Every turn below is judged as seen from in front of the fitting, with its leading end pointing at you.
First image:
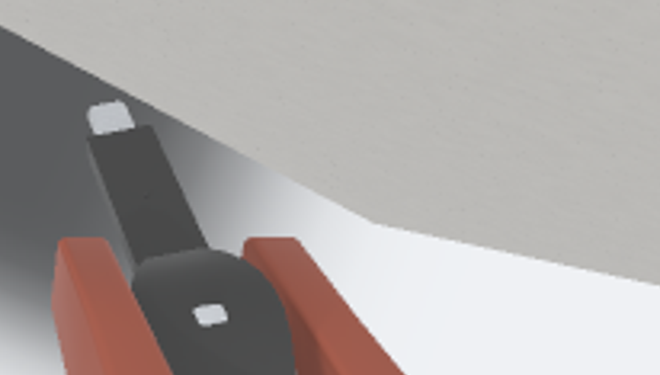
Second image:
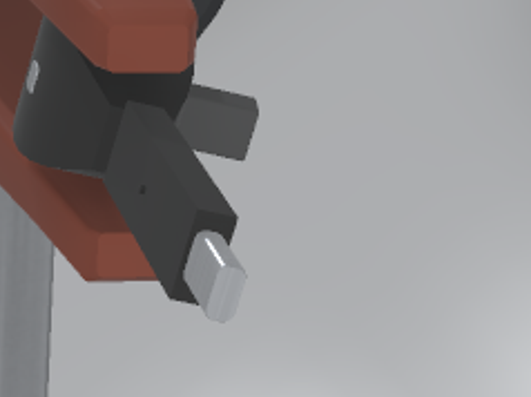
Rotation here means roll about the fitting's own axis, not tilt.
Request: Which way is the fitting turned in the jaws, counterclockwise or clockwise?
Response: Clockwise
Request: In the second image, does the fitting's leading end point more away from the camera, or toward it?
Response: Toward
